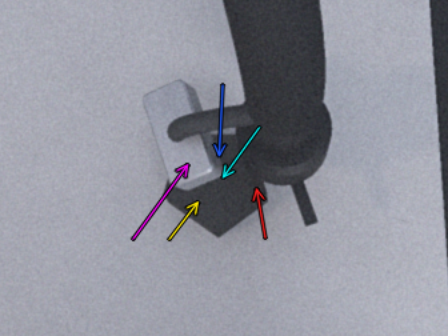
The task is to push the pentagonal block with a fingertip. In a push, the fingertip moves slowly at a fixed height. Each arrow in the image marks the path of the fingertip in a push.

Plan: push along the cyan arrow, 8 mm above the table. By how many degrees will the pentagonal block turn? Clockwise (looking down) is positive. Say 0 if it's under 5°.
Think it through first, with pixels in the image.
The push goes from (259, 127) to (223, 177).
In the image, it goes mostly down.
The center of mass is at (216, 182).
The push's line passes through the center of mass.
Pushing down, through the center of mass, slides it with almost no turn.
Answer: 0
